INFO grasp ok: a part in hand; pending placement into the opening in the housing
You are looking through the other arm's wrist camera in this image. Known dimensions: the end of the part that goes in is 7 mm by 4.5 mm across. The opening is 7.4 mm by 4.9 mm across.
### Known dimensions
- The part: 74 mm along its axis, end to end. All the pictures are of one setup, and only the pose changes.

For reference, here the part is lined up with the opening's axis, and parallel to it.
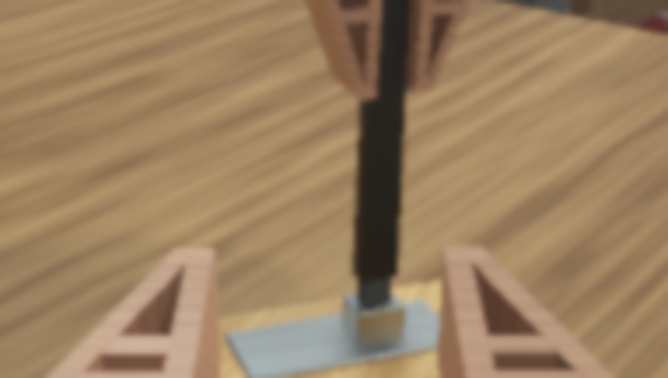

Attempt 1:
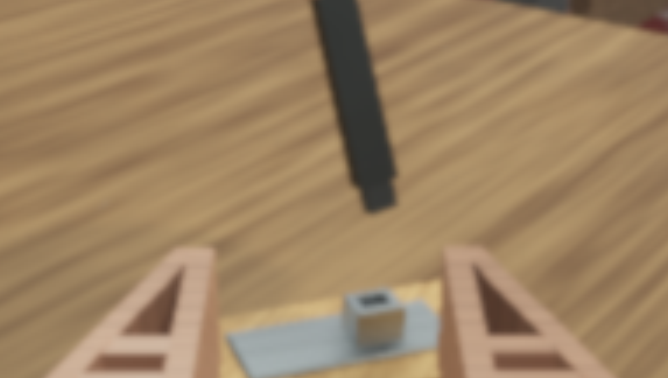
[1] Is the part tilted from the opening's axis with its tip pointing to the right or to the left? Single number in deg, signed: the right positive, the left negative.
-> +15

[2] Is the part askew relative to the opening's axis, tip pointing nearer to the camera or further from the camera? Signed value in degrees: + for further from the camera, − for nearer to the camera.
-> -6

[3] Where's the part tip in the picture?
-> [381, 208]

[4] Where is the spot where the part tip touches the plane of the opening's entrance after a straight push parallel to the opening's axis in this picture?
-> [377, 293]

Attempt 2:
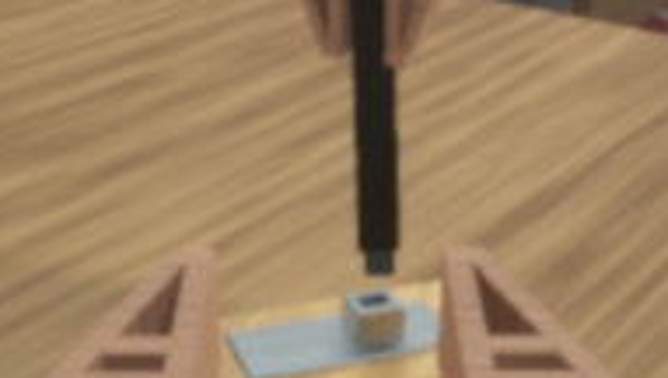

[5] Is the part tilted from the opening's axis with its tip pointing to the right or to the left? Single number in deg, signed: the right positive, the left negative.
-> +4

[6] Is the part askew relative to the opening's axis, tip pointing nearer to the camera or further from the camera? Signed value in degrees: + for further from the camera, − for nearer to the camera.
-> +2

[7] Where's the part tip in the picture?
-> [379, 271]

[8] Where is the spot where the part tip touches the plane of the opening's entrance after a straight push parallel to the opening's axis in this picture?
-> [377, 302]

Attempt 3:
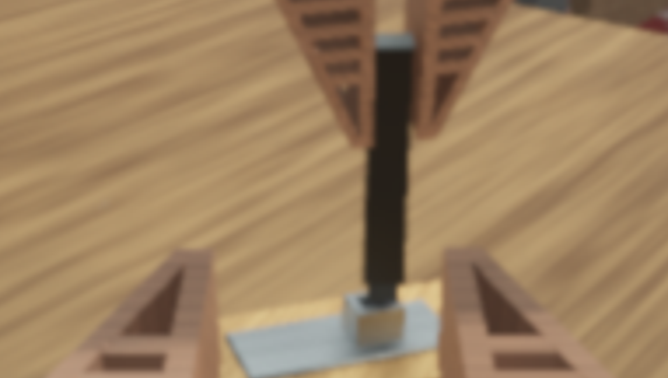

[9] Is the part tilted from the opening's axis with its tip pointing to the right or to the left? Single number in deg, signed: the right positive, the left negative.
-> +1

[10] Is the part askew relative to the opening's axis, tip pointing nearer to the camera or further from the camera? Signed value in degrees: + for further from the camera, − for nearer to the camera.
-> +19

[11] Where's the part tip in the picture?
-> [382, 296]

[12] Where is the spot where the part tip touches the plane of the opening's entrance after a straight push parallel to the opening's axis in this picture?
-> [382, 299]

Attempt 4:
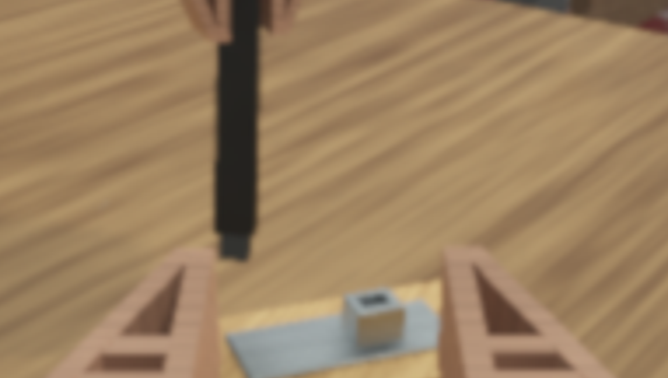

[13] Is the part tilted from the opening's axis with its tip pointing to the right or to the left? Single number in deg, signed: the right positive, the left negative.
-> -2

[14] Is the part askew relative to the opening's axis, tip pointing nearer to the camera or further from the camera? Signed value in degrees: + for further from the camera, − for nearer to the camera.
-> -6

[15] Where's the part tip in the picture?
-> [234, 258]

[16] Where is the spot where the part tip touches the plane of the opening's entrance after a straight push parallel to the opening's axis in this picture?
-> [235, 294]
